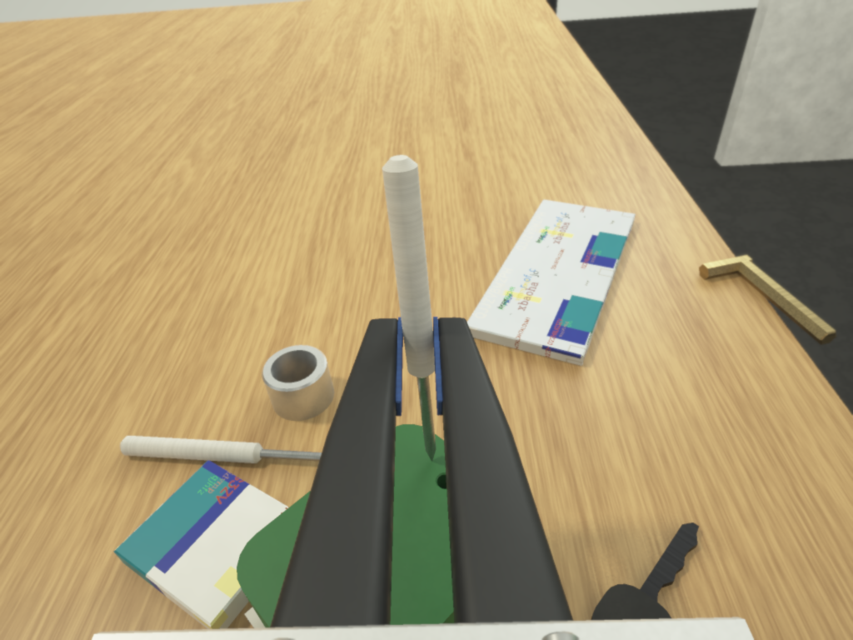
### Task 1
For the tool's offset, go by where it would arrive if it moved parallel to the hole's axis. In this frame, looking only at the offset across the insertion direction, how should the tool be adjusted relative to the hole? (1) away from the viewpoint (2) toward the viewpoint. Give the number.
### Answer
2
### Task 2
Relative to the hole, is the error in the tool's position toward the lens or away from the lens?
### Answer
Away from the lens
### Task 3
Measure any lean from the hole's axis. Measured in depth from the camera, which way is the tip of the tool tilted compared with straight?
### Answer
Toward the camera
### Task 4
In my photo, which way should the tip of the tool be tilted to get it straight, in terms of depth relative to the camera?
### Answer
Away from the camera
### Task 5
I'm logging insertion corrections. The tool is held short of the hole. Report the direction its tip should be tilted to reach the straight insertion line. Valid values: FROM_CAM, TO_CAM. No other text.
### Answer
FROM_CAM
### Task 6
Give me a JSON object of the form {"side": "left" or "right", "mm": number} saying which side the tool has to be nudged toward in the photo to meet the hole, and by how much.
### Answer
{"side": "right", "mm": 3}
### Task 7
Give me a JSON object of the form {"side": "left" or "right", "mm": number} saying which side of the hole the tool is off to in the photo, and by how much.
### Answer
{"side": "left", "mm": 3}
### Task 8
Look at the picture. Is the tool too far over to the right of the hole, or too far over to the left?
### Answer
left
